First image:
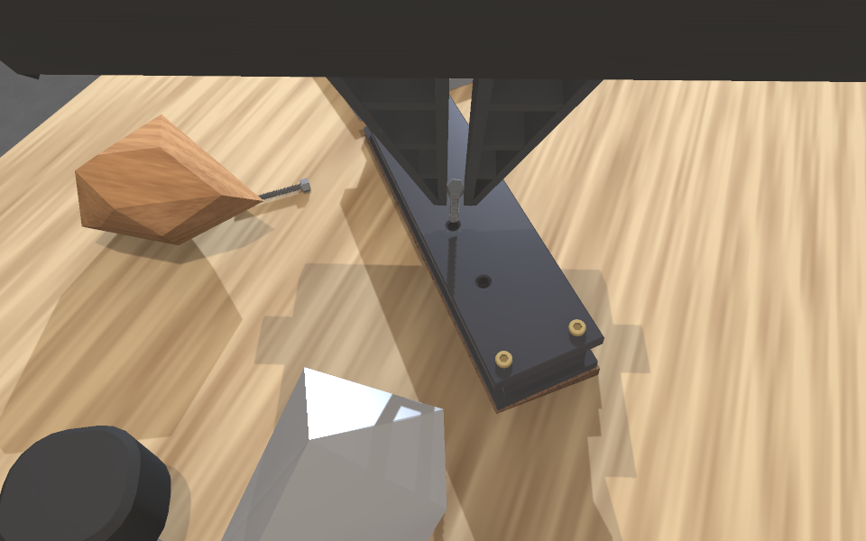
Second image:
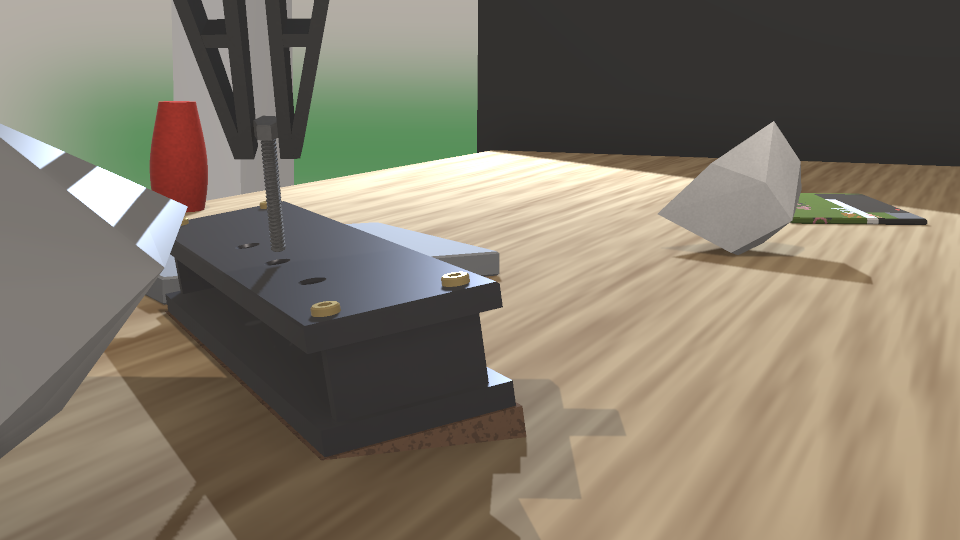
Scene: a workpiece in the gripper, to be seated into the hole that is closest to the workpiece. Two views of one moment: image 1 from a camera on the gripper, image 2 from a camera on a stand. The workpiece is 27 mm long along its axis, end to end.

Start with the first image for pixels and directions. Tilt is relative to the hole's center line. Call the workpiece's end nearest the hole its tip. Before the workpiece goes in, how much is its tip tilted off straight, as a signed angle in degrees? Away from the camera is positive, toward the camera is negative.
+19°

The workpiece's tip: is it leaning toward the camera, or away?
away

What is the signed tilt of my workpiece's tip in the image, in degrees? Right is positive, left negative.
-4°

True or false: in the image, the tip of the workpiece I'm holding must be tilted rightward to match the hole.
True

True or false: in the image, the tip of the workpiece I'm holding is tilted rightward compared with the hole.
False

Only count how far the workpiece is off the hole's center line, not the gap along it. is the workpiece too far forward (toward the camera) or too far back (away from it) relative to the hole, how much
too far back, 0.8 mm

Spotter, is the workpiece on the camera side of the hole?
No

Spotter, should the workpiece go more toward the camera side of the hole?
Yes

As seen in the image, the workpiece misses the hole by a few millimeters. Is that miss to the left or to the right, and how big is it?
To the right, 0.6 mm
